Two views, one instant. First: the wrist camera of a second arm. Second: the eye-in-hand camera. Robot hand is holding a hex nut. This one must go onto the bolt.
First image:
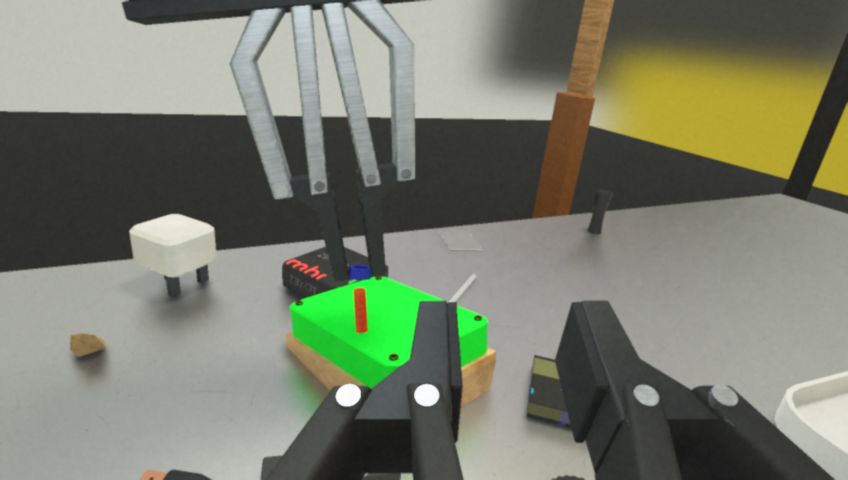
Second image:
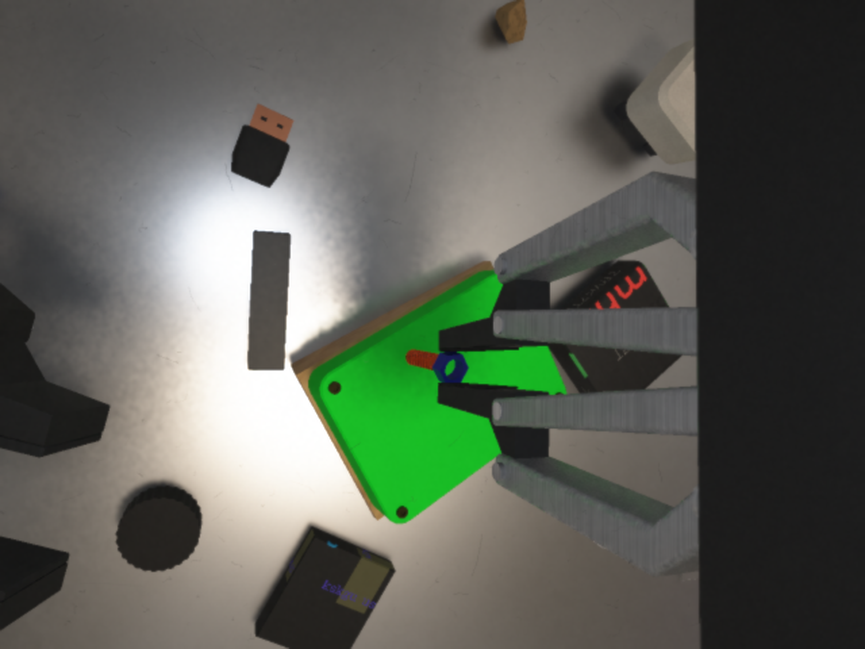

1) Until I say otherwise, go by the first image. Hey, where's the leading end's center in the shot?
(359, 277)

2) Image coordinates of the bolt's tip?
(359, 289)

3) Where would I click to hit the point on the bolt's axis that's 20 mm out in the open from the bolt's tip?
(357, 248)

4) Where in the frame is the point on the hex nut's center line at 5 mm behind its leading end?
(360, 267)

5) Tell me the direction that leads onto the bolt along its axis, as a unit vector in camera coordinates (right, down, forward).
[0.02, 0.96, 0.28]

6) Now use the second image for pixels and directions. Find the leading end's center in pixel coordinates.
(446, 365)

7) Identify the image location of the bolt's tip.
(438, 362)

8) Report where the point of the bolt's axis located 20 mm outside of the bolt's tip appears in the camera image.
(467, 369)

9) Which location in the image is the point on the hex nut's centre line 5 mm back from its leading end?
(454, 369)

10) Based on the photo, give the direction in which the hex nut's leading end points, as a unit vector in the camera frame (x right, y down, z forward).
[-0.49, -0.20, 0.85]

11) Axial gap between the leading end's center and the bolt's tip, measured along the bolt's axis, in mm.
5.9 mm

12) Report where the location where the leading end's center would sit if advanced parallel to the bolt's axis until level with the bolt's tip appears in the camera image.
(438, 363)

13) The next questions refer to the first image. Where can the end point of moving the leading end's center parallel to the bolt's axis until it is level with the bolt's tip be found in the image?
(360, 289)

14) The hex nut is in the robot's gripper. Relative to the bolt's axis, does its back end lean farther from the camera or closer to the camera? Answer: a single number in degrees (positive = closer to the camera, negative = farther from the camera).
-5

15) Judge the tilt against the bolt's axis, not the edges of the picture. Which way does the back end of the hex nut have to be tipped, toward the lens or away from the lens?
Toward the lens

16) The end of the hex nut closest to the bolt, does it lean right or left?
It leans left.

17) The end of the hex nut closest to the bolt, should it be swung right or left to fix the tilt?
It should be swung right.

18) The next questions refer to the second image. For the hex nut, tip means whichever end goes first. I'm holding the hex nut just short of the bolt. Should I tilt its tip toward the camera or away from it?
Away from the camera.

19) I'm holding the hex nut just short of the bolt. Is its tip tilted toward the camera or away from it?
Toward the camera.
